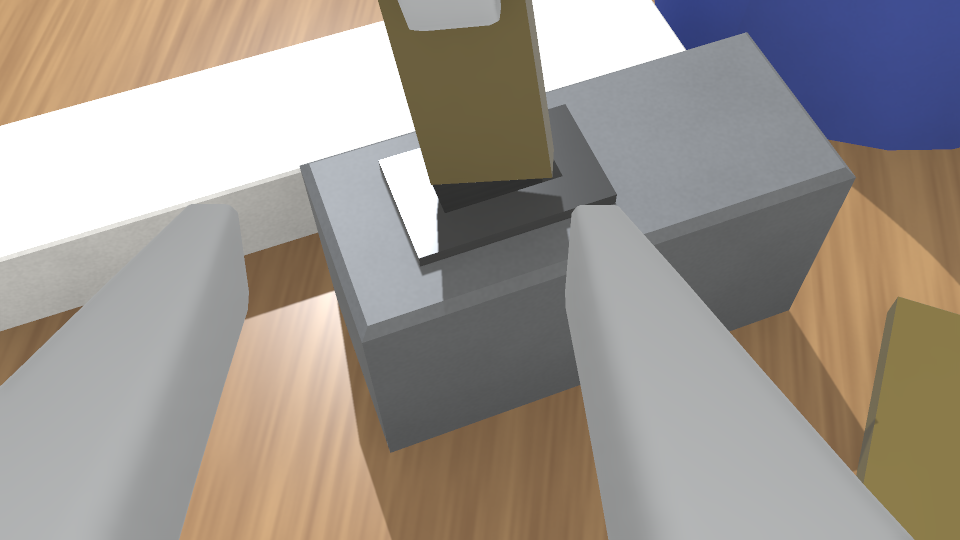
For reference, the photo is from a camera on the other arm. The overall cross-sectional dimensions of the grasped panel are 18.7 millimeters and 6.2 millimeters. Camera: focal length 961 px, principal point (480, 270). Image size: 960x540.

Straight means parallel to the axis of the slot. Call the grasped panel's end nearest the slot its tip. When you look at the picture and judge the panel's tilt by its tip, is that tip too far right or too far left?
The tip is too far right.
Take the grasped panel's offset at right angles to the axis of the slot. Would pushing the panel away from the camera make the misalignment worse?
No
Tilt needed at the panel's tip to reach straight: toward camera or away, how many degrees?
Away, 8°
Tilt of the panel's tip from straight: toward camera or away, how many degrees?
Toward, 8°
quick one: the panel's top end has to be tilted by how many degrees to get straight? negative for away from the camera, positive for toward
+8°
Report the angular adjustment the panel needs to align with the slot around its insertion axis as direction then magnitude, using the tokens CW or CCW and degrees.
CCW 25
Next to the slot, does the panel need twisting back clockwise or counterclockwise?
counterclockwise
